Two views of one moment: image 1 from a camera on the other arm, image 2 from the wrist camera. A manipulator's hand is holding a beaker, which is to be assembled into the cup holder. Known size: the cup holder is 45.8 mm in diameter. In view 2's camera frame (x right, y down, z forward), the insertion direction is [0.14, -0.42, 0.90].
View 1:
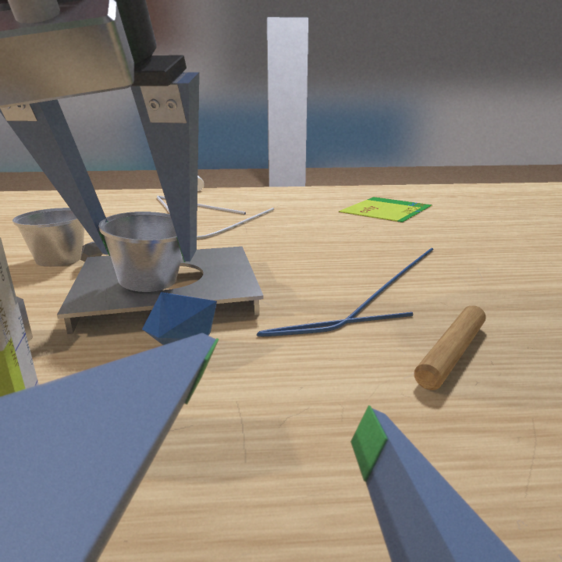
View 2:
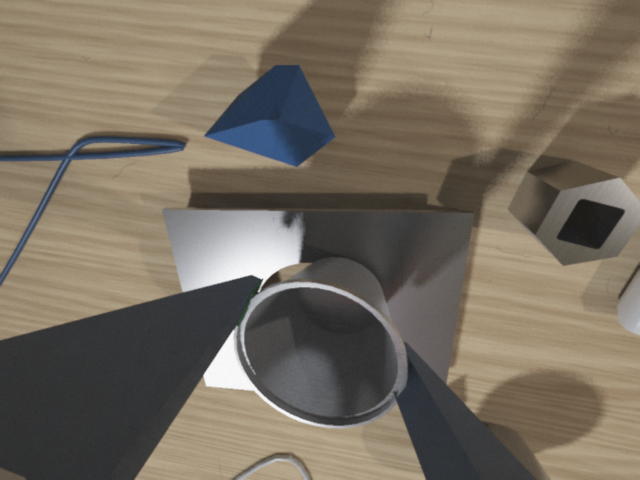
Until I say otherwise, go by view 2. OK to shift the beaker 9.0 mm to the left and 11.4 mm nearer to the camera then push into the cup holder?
No. That move goes the wrong way. Swing the beaker's back end 6° to the right, pivoting on its leading end. Move the beaker 9.0 mm to the left and 11.4 mm further from the camera. Then slide it straight in.
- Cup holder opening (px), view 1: (167, 275)
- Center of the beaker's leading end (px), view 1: (147, 279)
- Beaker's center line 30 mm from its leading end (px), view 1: (146, 232)
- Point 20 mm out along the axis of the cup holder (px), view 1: (163, 245)
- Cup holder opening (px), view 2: (311, 312)
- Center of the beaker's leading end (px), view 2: (338, 297)
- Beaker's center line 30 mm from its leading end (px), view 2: (319, 350)
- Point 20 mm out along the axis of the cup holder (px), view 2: (302, 348)
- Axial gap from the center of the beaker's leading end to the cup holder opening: 2.1 mm
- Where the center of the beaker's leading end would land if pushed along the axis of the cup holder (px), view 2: (339, 294)
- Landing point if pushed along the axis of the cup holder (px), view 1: (148, 282)

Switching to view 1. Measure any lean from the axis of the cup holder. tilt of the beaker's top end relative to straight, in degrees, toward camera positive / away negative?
+4°

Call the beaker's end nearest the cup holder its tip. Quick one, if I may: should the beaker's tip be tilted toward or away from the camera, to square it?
Toward
